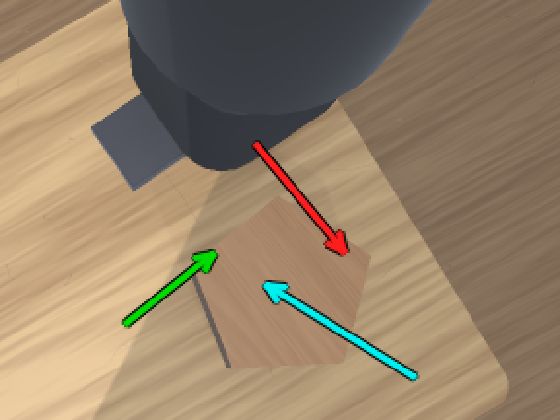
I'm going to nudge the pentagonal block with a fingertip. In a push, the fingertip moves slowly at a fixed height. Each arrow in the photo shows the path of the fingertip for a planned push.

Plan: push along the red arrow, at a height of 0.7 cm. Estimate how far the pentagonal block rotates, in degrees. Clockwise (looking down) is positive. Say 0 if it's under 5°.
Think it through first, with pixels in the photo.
The push goes from (256, 144) to (343, 250).
In the photo, it goes mostly down.
The center of mass is at (278, 291).
The push's line passes right of the center of mass.
Pushing down, right of the center of mass, turns it clockwise.
Answer: 13
